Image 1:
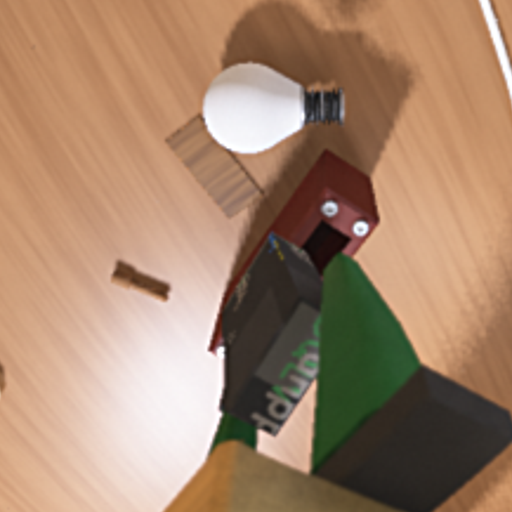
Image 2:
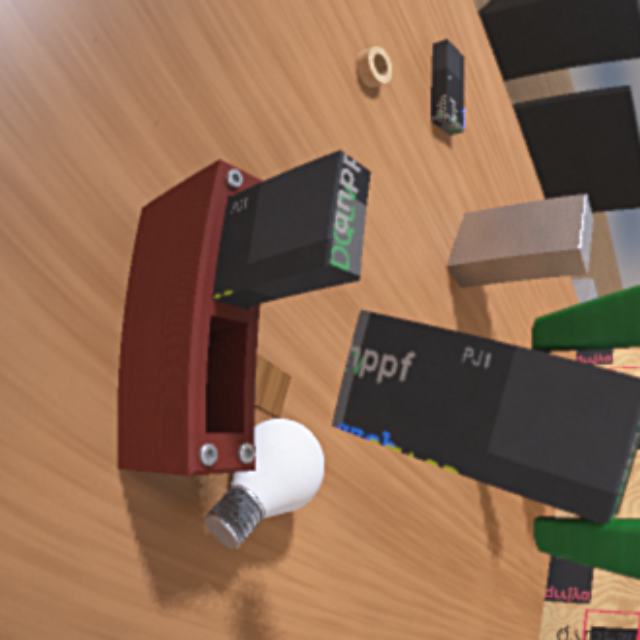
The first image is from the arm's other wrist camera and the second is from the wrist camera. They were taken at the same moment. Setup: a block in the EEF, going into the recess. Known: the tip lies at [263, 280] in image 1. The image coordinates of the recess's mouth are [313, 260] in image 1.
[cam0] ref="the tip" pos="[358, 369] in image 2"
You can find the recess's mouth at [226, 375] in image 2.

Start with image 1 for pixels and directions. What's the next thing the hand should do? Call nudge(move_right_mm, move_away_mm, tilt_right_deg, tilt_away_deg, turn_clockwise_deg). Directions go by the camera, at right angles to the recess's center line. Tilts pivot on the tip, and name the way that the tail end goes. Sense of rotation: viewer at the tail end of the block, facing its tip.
nudge(17.2, 8.2, -8, 15, 0)
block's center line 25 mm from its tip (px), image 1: [268, 302]
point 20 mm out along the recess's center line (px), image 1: [312, 285]
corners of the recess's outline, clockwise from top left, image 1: [321, 219], [352, 238], [306, 298], [275, 281]
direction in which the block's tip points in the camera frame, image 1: [-0.16, -0.20, 0.97]
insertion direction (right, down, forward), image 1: [0.00, -0.43, 0.90]
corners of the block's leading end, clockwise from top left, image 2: [359, 312], [384, 321], [358, 422], [332, 422]
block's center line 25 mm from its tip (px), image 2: [433, 392]
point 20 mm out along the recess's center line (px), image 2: [270, 369]
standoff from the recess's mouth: 35 mm
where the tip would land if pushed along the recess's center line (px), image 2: [273, 378]
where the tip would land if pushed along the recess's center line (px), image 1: [271, 236]
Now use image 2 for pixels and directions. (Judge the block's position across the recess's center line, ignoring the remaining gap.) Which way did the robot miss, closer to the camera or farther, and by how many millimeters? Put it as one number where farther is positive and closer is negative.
+19 mm
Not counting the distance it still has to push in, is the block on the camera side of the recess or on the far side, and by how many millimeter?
On the far side, 19 mm.
